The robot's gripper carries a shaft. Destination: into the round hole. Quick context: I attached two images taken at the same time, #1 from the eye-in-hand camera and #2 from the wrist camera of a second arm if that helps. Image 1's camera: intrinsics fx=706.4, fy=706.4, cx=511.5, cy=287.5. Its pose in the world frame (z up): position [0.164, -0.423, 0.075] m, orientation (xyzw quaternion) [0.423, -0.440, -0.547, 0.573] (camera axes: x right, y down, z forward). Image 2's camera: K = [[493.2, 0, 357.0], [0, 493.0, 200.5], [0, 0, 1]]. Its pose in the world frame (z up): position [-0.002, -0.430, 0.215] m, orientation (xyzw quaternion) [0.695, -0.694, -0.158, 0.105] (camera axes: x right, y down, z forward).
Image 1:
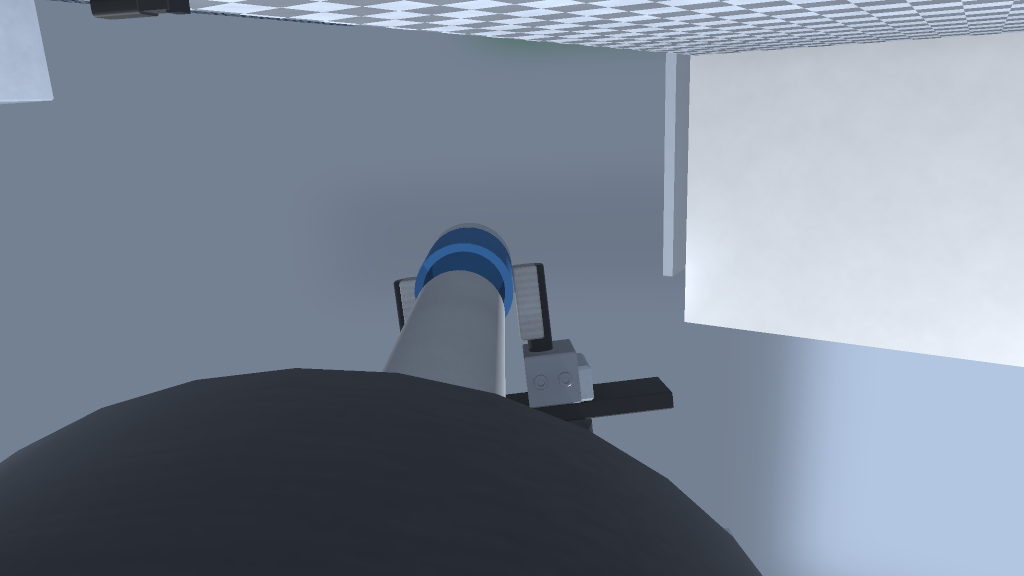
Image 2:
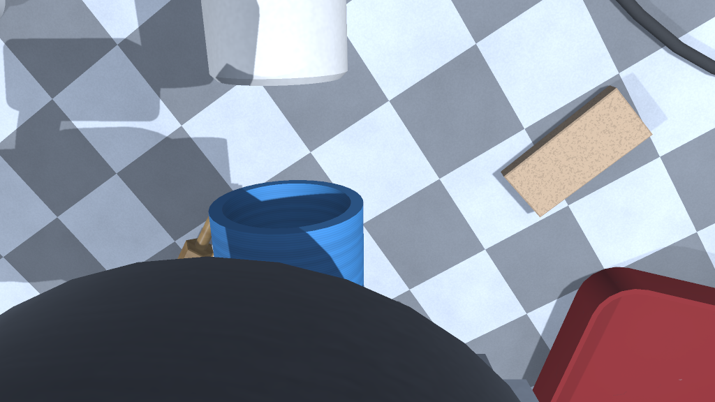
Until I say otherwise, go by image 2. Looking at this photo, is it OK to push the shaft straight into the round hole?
Yes. It's lined up and straight, so guide it straight in.
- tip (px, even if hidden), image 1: [459, 313]
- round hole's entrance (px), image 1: [464, 291]
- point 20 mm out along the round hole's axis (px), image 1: [460, 309]
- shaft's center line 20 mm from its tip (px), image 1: [454, 336]
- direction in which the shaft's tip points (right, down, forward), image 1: [-0.01, -0.23, 0.97]
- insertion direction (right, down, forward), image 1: [-0.01, -0.23, 0.97]
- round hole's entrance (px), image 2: [287, 203]
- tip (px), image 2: [280, 78]
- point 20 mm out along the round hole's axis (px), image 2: [280, 97]
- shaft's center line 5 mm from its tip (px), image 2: [278, 48]
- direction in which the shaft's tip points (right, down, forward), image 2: [0.01, 0.94, 0.34]
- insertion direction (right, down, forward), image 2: [0.01, 0.94, 0.35]
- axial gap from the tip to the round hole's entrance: 2.3 cm
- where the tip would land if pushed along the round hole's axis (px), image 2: [288, 203]
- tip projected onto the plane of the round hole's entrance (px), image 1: [464, 291]
